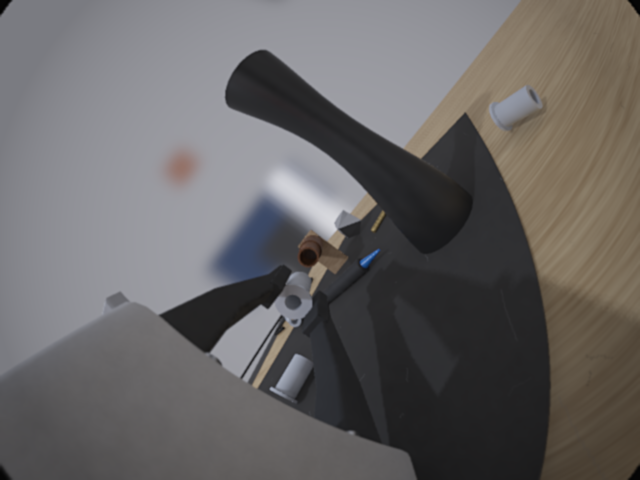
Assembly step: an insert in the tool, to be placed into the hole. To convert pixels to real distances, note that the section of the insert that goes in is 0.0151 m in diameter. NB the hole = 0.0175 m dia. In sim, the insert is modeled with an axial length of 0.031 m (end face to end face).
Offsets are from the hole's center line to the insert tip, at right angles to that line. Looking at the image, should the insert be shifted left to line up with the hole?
Yes
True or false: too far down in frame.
False
